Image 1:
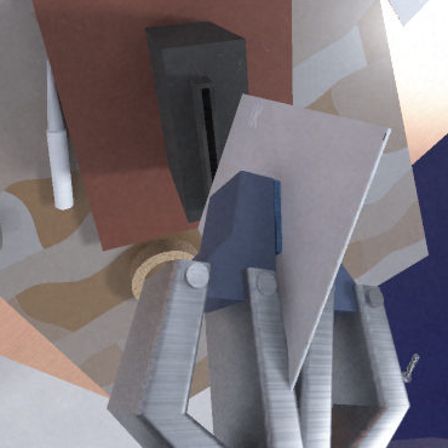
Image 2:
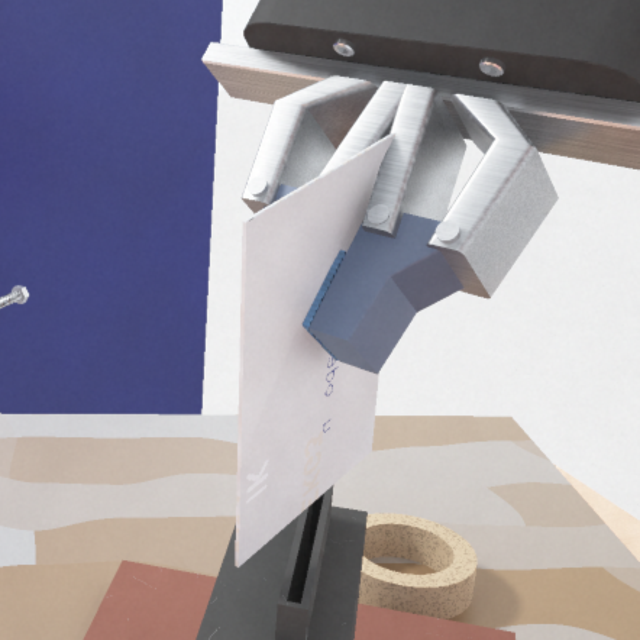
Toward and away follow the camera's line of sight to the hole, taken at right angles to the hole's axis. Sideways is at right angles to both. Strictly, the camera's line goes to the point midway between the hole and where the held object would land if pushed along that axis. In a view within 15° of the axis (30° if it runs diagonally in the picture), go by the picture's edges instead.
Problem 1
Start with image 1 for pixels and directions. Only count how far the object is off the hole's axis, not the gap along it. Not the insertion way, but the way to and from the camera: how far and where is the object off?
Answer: 1.1 mm too close to the camera
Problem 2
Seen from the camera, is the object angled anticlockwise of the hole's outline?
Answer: No
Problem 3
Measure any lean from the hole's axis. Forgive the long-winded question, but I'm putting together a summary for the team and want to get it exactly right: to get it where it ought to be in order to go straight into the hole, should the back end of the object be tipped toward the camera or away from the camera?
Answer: Away
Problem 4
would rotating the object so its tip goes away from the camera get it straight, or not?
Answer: no
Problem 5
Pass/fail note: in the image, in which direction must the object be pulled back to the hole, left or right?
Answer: Left
